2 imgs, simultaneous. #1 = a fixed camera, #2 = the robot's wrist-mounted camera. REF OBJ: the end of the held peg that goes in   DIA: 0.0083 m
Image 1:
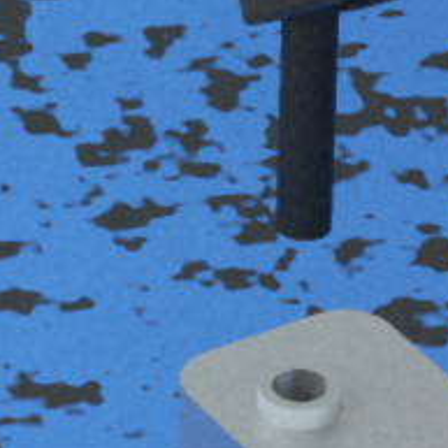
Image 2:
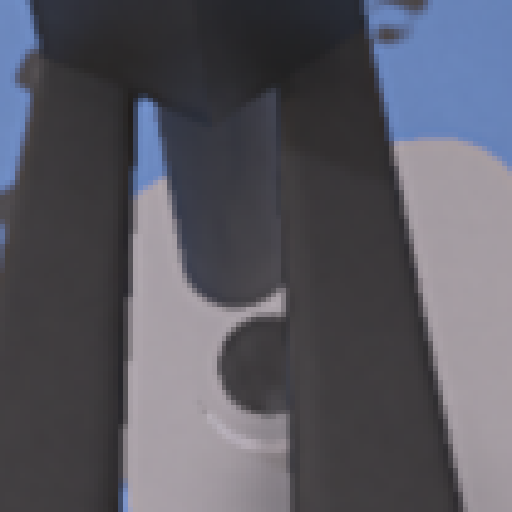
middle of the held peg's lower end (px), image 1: x=303, y=229
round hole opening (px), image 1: x=300, y=385
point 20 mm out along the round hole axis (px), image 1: x=302, y=272
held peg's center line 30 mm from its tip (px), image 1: x=309, y=44
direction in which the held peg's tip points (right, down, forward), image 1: [0.00, 0.91, 0.41]
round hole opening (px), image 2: x=268, y=364
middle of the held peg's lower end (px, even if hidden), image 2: x=236, y=258
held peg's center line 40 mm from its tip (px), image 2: x=205, y=16
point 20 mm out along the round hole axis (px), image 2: x=245, y=288
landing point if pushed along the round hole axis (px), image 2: x=269, y=365
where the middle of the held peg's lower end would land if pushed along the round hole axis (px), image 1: x=300, y=385

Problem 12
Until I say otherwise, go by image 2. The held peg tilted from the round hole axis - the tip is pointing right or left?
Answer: left

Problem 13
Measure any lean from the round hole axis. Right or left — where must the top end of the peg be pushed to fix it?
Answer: It must be pushed to the left.

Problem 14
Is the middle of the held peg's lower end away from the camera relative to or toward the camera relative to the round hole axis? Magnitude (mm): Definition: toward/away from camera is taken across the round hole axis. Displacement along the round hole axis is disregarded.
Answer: 0 mm

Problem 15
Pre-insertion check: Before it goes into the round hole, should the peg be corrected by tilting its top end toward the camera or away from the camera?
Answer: Its top end should be tilted 3° toward the camera.

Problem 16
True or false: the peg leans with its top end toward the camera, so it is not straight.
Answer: False

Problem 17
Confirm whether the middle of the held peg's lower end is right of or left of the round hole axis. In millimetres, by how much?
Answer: 0 mm
